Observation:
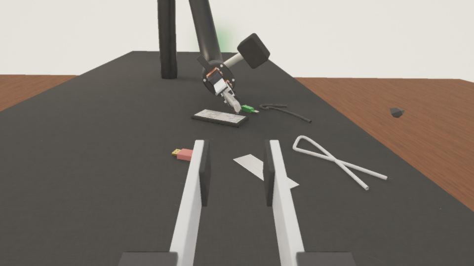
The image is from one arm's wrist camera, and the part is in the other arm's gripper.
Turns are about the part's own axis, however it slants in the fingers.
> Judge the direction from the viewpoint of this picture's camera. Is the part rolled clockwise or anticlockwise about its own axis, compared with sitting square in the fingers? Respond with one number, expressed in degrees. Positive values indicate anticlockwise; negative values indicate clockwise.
-18
